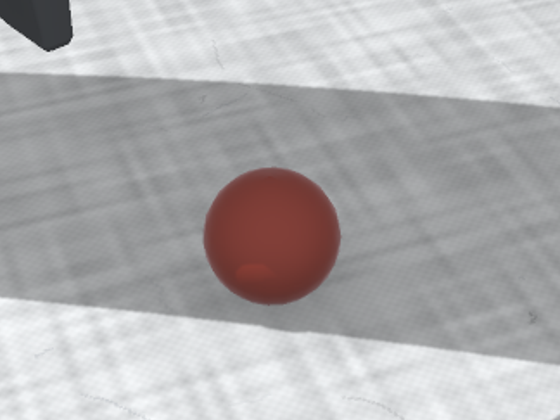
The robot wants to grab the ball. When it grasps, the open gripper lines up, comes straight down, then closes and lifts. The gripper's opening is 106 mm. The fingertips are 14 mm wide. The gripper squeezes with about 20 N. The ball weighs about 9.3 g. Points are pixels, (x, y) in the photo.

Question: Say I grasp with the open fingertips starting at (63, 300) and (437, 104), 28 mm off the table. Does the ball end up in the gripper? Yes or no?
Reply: No
